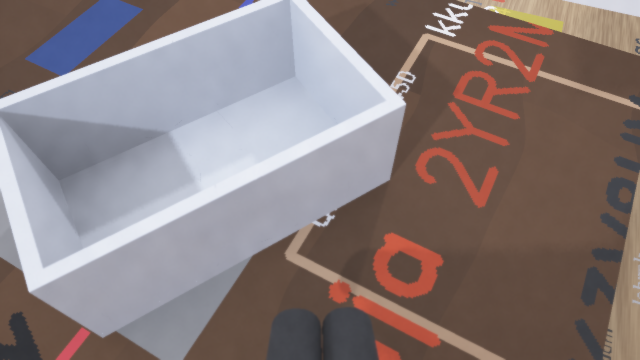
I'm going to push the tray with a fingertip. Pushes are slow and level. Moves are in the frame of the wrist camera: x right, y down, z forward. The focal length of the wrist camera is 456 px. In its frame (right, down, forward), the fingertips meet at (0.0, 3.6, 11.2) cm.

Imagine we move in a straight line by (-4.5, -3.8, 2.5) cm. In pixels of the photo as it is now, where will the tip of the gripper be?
(173, 172)

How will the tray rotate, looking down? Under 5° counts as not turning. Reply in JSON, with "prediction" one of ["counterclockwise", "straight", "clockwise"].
{"prediction": "clockwise"}

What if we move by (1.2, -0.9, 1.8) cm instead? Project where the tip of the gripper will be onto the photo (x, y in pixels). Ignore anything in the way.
(363, 275)

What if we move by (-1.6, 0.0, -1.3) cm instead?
(250, 344)

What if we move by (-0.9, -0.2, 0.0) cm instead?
(284, 319)

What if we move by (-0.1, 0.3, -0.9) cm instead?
(319, 351)

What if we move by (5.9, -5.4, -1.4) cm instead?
(591, 98)
